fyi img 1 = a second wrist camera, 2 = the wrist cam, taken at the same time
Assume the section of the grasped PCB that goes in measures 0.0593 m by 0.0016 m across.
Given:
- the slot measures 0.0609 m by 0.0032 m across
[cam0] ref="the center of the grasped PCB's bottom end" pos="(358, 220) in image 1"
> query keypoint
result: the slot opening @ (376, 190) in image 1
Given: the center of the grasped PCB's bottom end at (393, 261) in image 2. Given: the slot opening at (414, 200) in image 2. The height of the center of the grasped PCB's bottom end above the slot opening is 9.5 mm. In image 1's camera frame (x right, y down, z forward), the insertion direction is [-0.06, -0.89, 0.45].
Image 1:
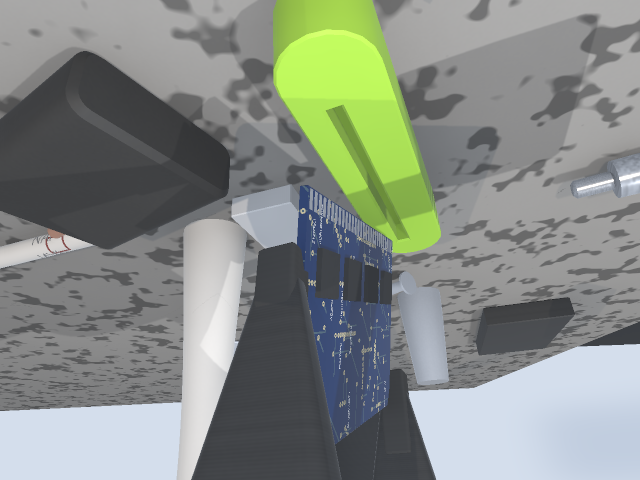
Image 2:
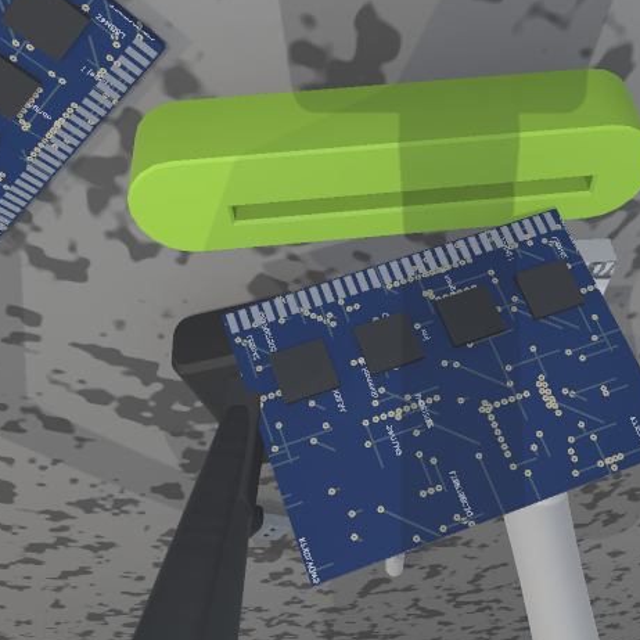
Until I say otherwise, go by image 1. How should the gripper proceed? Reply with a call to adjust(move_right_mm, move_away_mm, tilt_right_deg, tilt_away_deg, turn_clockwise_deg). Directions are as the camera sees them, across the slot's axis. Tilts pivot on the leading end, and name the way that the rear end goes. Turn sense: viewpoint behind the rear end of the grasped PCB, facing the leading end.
adjust(5.1, 3.5, 8, -17, 1)
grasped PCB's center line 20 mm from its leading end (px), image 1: (355, 308)
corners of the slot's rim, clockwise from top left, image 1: (325, 112), (341, 107), (408, 239), (398, 241)
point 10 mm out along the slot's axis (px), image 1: (381, 226)
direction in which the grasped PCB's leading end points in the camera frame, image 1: [0.05, -0.99, 0.15]
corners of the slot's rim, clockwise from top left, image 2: (231, 208), (594, 177), (589, 192), (235, 223)
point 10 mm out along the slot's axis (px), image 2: (421, 243)
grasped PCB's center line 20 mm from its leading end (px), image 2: (438, 365)
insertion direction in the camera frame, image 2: [-0.10, -0.85, 0.51]
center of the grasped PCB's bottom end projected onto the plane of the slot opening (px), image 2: (387, 221)
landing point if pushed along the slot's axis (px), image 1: (354, 185)
